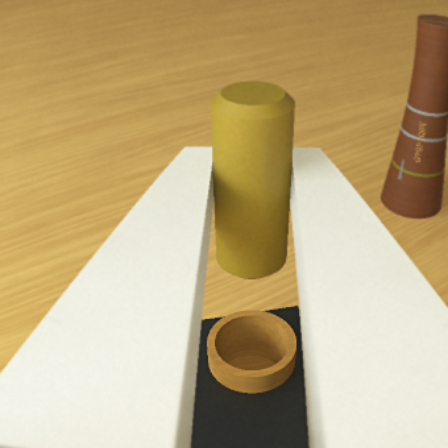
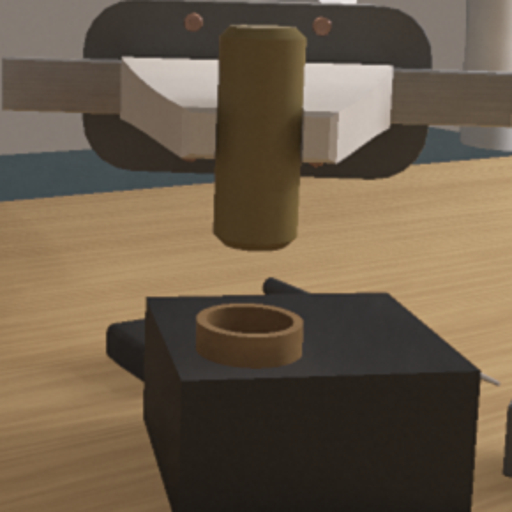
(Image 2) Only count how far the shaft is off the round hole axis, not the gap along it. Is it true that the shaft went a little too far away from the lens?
No

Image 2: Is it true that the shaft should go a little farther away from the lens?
Yes

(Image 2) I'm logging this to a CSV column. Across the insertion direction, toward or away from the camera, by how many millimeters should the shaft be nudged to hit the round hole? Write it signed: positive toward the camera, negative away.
-9.1
